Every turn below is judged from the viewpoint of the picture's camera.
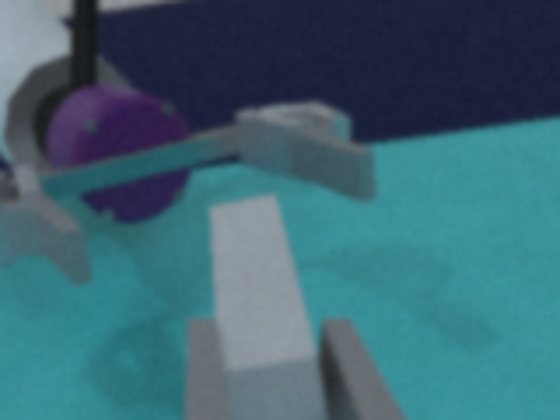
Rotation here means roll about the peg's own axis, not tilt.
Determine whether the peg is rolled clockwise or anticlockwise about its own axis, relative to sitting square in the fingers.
anticlockwise
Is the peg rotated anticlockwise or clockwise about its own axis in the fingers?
anticlockwise
